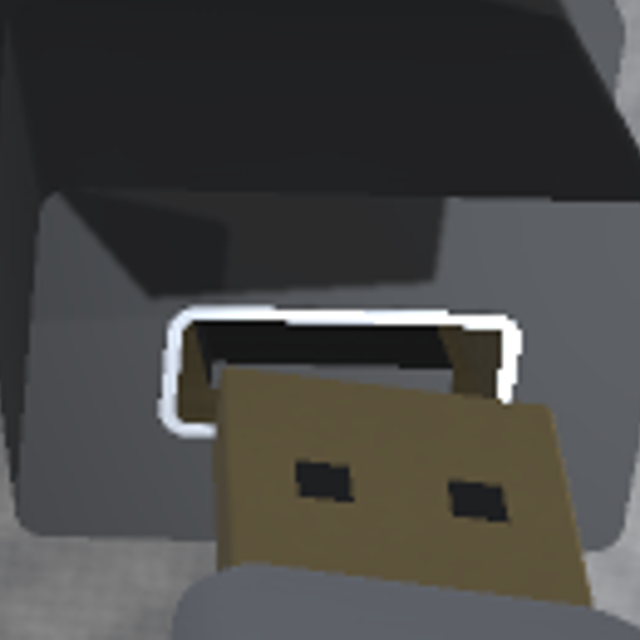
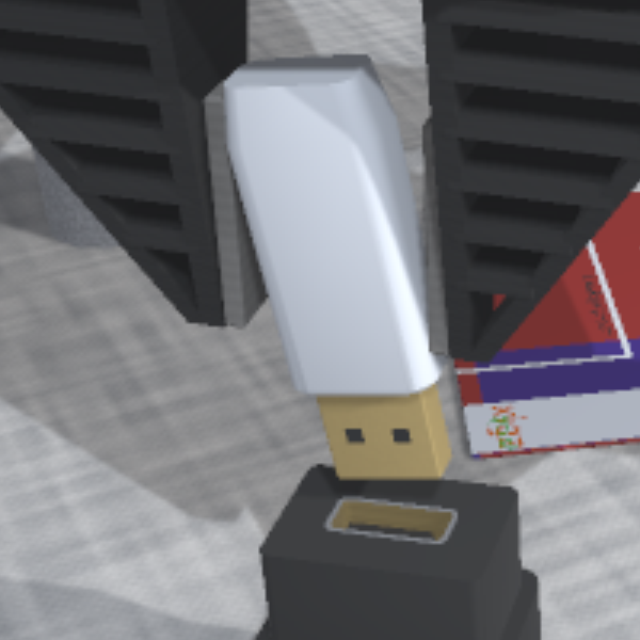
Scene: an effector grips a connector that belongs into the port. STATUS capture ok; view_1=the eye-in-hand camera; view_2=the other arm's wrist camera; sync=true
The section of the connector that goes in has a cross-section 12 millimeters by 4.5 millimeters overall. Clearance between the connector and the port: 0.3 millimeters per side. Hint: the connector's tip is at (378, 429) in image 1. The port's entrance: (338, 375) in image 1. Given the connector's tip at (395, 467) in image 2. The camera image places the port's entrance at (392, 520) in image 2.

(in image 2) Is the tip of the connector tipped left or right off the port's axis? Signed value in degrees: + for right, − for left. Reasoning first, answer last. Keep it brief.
Tip at (395, 467)
30 mm back along its center line: (334, 222)
If it were straight, that would be at (375, 222)
The difference has a component of 40.7 px left
At about 10.11 px/mm, that's 40.7 / 10.11 = 4.0 mm
Its rear end leans asin(4.0 / 30) = 8° that way, so its tip points right
=> 8

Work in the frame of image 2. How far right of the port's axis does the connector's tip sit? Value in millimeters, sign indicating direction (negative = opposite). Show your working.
Tip at (395, 467), port at (392, 520)
Gap along the axis ≈ 5.5 mm
Pushed straight in, it lands at (398, 508)
Its miss has a component of 7.6 px right
Scale that way ≈ 9.19 px/mm
Offset = 7.6 / 9.19 = 0.8 mm
=> 0.8

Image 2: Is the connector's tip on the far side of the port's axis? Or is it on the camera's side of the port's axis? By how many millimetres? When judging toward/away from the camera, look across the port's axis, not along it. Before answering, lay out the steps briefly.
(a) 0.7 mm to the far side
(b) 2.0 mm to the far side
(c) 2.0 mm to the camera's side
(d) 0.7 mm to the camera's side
Image 2: tip at (395, 467), port at (392, 520)
Image 1: tip at (378, 429), port at (338, 375)
Let g be the gap along the axis, d the offset away from image 2's camera, and s the offset to the right in image 2
s ≈ 0.8 mm
In image 2 it looks 5.7 mm out along the axis: 0.8 g + 0.59 d = 5.7
In image 1 it looks 2.2 mm out along the axis: 0.66 g - 0.75 d = 2.2
Solving: g = 5.6 mm, d = 2.0 mm
=> b

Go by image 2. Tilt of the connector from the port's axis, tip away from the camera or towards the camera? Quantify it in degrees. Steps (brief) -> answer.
If it were straight, the connector would be seen about 55° from end-on
It's seen about 58° from end-on
Its rear end leans 58 - 55 = 3° away from the camera, so its tip points towards the camera
=> 3 degrees towards
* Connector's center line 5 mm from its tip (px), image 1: (391, 526)
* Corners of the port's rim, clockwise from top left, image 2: (344, 499), (454, 513), (441, 541), (328, 527)
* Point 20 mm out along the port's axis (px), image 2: (379, 365)
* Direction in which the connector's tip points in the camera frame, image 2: [0.12, 0.85, 0.50]
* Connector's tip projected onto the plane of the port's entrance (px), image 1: (345, 330)
